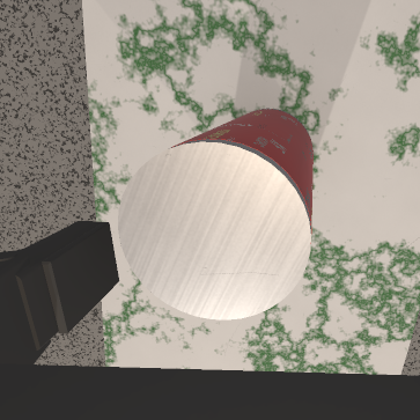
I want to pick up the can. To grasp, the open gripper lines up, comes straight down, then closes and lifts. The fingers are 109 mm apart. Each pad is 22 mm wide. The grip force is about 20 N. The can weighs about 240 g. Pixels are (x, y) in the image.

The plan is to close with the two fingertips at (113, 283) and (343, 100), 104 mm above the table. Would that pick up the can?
Yes.
